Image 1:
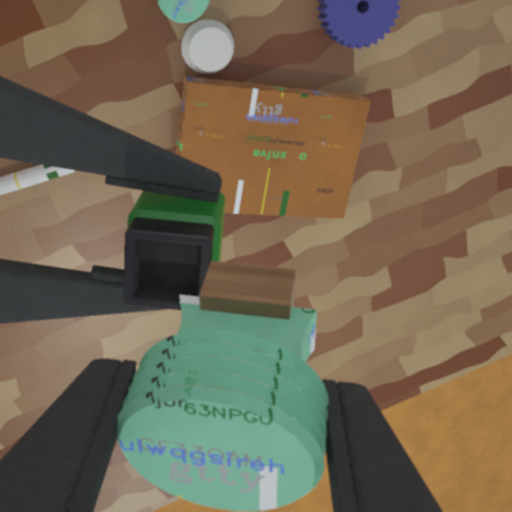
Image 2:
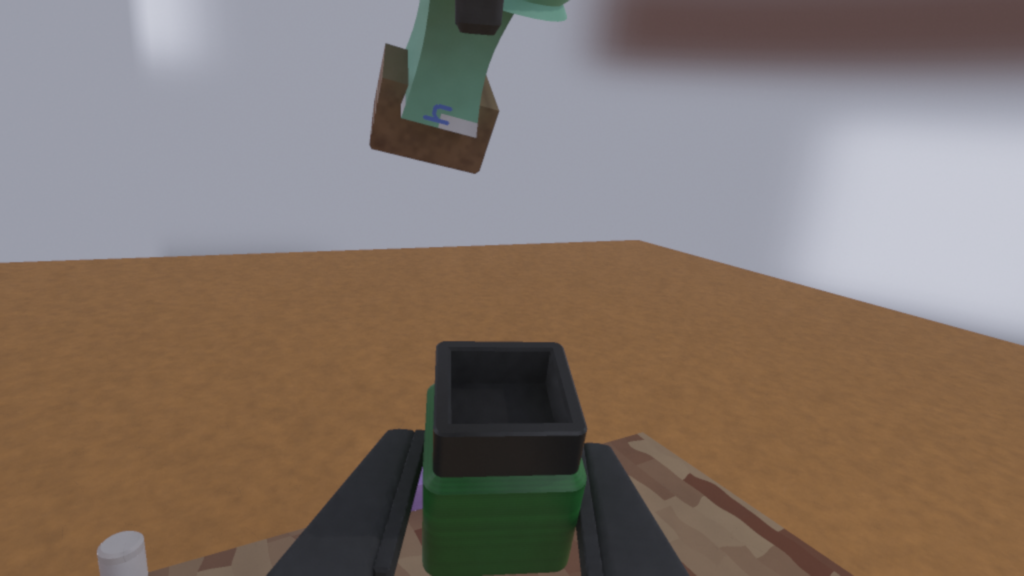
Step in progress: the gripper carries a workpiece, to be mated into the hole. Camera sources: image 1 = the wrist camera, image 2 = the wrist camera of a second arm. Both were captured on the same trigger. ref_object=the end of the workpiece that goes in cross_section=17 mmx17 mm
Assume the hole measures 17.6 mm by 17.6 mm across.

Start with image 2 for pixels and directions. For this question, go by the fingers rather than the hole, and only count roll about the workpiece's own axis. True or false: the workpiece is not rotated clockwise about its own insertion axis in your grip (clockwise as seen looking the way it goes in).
True
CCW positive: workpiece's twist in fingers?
+5.6°
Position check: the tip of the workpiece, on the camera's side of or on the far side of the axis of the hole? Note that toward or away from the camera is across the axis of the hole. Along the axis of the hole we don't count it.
Far side
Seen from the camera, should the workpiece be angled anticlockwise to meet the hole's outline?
No
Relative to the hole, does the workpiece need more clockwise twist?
Yes.
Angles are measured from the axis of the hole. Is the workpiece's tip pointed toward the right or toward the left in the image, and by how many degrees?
Toward the left, 13.8°
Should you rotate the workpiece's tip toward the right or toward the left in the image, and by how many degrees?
Toward the right, 13.8°
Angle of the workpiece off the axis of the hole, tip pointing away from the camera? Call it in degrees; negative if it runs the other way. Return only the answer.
6.3
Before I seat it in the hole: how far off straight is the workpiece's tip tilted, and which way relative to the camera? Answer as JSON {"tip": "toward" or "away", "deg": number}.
{"tip": "away", "deg": 6.3}
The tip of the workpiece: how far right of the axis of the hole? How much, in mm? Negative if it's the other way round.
-15
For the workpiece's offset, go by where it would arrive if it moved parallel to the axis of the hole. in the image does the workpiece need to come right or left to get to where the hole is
right
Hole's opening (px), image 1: (166, 272)
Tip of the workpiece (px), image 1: (253, 294)
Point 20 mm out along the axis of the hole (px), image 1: (152, 312)
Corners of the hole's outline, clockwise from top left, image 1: (134, 239), (201, 245), (197, 304), (132, 298)
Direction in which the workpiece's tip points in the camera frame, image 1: [0.18, -0.54, 0.82]
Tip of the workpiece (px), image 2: (423, 140)
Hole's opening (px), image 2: (505, 381)
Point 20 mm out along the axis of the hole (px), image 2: (517, 274)
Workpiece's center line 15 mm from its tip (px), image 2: (446, 48)
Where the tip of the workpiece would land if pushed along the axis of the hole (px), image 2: (422, 304)
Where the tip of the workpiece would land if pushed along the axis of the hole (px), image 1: (256, 232)
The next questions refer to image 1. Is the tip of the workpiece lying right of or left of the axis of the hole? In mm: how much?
Right, 21 mm
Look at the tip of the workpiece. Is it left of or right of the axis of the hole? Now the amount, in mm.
Right, 21 mm
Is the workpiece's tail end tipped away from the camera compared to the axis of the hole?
Yes
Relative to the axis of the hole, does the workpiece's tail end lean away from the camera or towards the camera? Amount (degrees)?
Away, 14.2 deg
